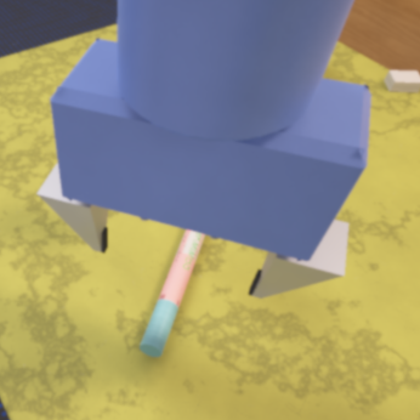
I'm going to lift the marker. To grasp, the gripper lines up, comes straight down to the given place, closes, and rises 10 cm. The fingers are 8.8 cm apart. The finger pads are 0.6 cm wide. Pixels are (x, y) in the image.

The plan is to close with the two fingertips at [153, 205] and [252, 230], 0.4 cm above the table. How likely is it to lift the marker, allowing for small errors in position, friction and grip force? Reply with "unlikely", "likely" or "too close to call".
too close to call
